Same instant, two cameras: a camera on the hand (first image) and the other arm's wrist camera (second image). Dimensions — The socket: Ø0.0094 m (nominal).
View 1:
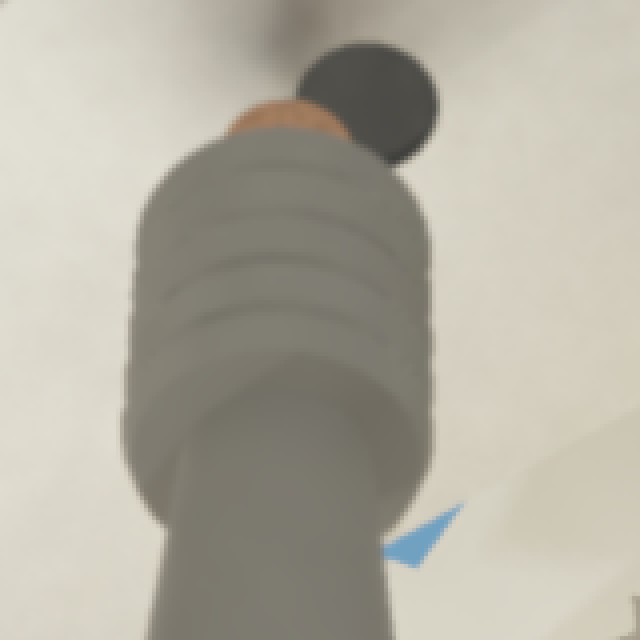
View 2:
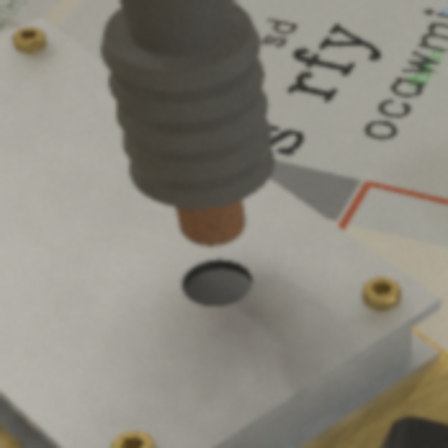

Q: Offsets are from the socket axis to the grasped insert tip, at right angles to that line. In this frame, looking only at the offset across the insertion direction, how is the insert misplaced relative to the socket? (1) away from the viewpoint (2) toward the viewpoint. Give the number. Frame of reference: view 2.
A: 1
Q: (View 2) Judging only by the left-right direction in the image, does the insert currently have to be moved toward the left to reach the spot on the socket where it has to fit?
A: Yes
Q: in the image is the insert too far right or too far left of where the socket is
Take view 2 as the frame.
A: too far right
